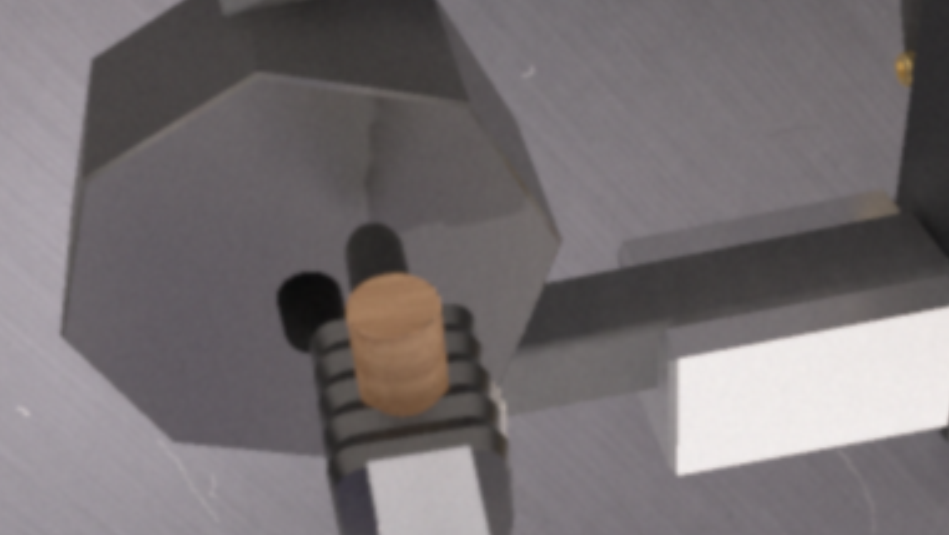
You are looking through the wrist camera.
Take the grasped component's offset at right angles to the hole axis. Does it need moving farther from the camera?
Yes.
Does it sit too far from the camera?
No.
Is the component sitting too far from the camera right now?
No
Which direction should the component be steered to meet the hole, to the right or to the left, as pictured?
It should be steered to the left.
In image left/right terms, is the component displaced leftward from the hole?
No
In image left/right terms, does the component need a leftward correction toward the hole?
Yes
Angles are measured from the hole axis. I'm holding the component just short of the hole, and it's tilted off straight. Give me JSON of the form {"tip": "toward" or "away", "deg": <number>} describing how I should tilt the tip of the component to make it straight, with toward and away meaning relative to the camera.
{"tip": "away", "deg": 1.8}
